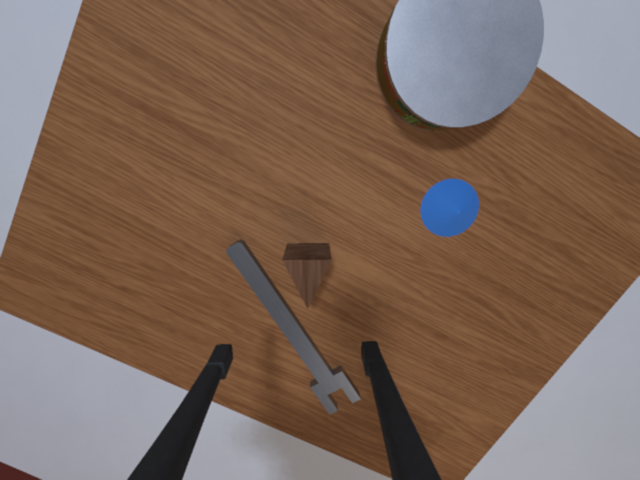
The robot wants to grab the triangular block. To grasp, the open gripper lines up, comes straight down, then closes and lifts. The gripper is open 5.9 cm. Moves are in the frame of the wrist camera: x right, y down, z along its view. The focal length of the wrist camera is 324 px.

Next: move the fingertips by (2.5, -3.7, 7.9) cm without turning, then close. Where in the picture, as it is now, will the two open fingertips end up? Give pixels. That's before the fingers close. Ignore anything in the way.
(298, 260) and (382, 259)

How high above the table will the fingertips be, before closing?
1.4 cm

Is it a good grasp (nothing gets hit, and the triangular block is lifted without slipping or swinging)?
No.

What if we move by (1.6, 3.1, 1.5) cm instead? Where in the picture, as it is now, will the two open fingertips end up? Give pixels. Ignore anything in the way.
(273, 402) and (389, 399)

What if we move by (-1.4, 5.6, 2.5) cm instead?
(219, 439) and (328, 436)
